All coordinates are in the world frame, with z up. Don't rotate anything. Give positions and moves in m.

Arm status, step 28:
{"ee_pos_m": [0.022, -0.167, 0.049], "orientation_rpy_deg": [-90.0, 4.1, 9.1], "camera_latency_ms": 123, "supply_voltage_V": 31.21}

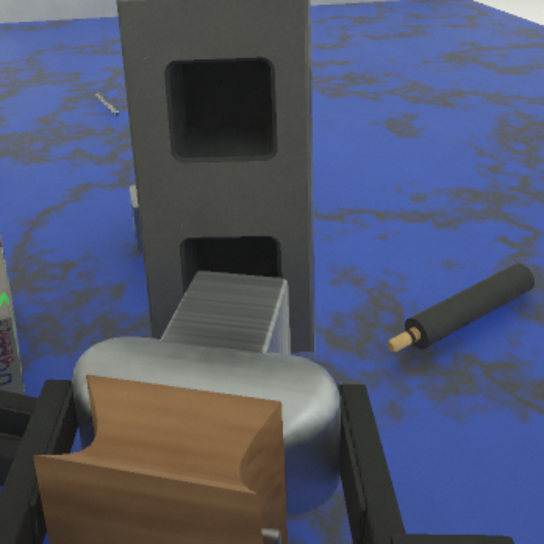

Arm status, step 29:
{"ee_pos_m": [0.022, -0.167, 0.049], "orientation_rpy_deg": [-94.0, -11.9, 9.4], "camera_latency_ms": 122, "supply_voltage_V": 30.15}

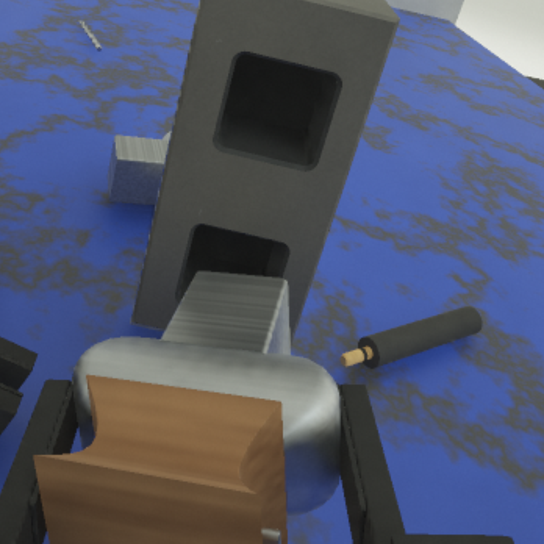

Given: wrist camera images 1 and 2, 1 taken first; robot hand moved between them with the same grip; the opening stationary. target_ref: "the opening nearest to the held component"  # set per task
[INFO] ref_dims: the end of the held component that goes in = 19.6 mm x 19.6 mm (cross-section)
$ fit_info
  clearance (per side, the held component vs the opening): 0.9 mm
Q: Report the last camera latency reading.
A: 122 ms
